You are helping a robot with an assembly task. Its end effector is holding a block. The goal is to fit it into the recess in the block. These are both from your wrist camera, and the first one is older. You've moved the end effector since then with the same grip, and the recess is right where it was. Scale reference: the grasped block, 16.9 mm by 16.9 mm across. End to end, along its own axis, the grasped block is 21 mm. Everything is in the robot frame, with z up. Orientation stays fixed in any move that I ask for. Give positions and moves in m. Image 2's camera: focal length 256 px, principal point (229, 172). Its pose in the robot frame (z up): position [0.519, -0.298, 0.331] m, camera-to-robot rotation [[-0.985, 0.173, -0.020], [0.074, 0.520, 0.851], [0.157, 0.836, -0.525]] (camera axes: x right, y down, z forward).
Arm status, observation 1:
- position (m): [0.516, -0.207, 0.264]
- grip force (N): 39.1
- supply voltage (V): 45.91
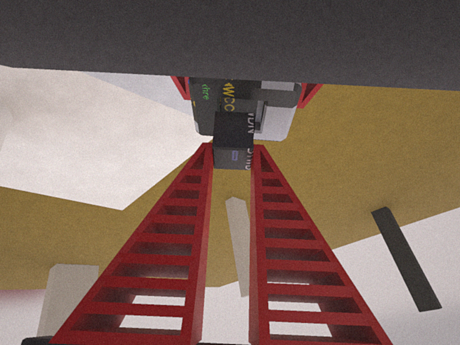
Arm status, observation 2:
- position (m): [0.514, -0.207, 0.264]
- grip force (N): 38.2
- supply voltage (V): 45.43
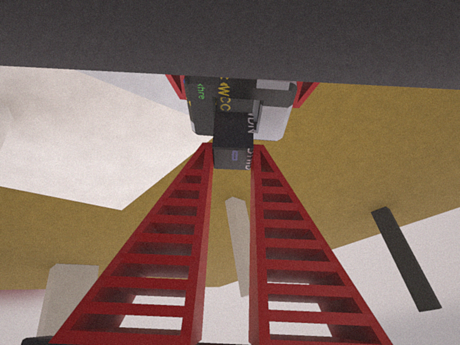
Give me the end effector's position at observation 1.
[0.516, -0.207, 0.264]
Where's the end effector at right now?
[0.514, -0.207, 0.264]
